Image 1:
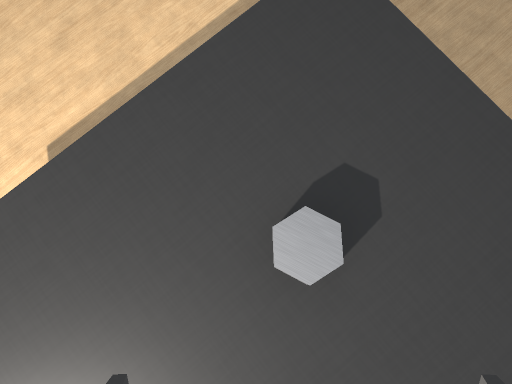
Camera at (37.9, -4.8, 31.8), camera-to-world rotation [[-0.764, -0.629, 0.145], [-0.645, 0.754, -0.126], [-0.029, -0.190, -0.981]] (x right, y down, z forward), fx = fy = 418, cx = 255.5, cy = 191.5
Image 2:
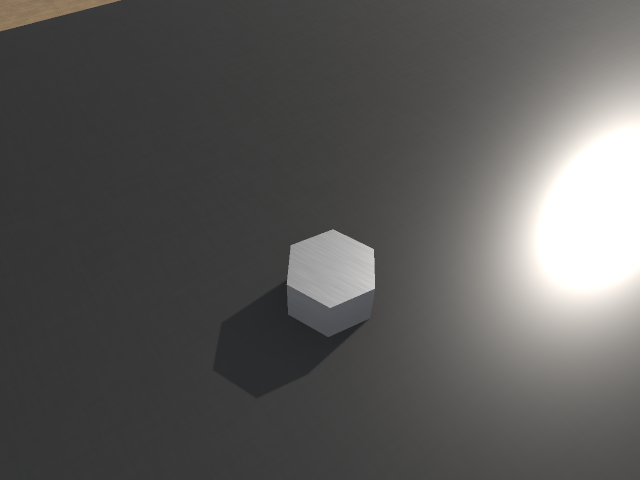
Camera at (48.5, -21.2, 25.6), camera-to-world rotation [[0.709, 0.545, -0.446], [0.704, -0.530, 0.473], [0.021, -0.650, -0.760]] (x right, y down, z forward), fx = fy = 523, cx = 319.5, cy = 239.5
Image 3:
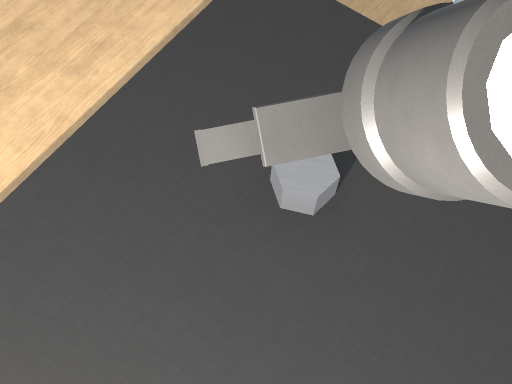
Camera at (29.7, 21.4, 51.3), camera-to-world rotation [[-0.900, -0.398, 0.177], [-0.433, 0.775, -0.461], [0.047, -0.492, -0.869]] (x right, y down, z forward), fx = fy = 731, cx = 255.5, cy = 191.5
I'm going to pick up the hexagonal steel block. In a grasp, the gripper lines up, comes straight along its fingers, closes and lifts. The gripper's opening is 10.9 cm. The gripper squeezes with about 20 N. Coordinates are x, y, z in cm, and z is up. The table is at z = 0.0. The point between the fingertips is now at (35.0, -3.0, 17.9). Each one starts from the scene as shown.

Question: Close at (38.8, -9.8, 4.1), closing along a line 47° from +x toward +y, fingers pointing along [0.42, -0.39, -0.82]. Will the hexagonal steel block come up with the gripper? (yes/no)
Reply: no

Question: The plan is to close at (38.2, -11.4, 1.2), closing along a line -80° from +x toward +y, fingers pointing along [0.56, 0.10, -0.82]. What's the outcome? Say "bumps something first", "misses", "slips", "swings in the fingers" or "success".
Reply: bumps something first

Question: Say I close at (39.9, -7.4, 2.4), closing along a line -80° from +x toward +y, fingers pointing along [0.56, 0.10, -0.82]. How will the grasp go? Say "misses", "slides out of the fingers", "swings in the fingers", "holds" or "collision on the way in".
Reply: slides out of the fingers

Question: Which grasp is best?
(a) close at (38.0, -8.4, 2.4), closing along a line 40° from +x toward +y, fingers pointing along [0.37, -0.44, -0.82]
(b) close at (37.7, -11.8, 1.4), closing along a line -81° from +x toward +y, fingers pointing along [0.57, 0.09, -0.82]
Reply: (a)

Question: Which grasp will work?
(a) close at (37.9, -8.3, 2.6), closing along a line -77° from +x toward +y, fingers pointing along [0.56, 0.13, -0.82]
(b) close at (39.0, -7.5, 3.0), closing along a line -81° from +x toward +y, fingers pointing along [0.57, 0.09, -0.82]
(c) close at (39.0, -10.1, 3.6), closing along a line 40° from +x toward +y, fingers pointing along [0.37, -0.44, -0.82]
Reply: (a)

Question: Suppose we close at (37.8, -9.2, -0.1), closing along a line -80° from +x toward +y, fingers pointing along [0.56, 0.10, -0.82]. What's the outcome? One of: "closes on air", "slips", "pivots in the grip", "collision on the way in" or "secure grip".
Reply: collision on the way in
